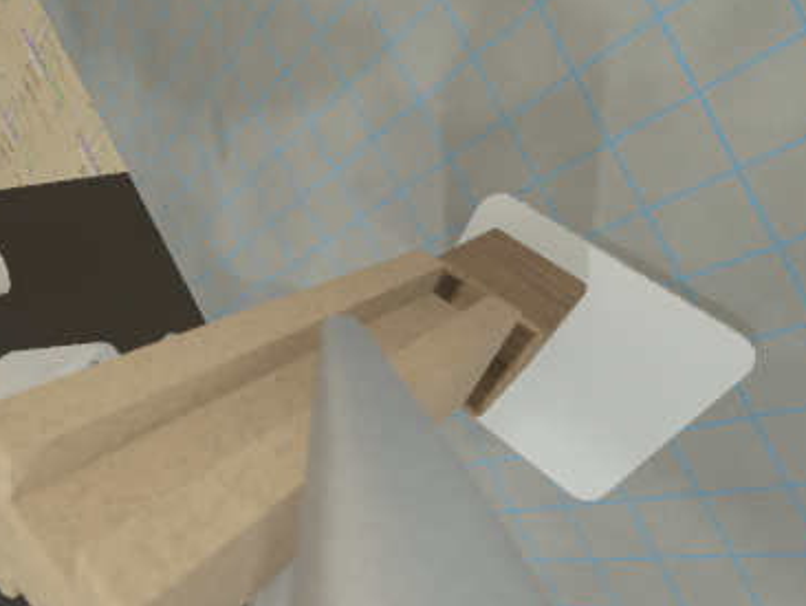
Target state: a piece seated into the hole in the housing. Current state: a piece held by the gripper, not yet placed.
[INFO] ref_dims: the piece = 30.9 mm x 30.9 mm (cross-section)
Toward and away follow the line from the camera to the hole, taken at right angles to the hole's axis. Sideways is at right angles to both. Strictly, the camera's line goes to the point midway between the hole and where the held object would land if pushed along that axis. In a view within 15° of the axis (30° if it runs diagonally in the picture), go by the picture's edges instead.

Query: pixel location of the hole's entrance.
[455, 340]
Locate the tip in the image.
[443, 325]
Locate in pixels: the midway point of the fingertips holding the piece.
[311, 404]
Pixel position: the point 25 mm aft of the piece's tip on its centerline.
[396, 355]
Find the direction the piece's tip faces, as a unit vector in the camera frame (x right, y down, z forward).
[0.62, -0.28, 0.73]
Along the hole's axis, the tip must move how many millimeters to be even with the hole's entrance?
9.6 mm
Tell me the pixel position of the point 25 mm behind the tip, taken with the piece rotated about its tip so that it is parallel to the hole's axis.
[395, 360]
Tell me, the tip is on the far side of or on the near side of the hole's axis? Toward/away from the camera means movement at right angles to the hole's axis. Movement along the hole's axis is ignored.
Near side
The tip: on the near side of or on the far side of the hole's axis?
Near side
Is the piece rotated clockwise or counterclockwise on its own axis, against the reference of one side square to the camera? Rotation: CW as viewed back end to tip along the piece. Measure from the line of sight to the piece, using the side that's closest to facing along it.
Counterclockwise
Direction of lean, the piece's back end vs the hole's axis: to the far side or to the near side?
Near side
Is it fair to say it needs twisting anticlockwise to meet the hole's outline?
No
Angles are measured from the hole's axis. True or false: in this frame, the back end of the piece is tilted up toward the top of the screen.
True
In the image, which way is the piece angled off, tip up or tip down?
Tip down
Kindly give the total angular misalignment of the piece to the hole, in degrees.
3
